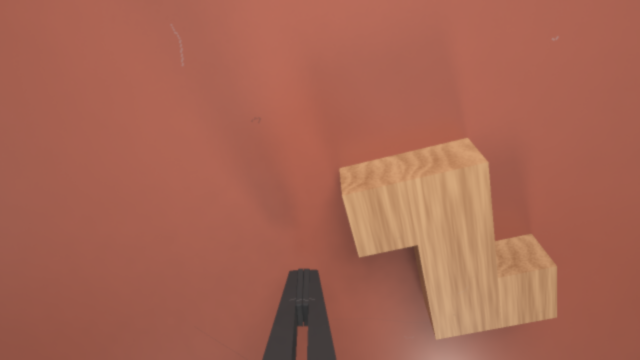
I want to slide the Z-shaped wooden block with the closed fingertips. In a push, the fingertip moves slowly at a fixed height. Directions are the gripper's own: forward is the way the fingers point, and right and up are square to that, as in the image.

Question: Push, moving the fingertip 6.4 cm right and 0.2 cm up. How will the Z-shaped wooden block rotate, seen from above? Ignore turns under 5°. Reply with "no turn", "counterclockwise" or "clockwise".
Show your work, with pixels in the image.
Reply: The push goes from (304, 278) to (453, 271).
In the image, it goes mostly right.
The center of mass is at (450, 244).
The push's line passes below the center of mass.
Pushing right, below the center of mass, turns it counterclockwise.
Answer: counterclockwise
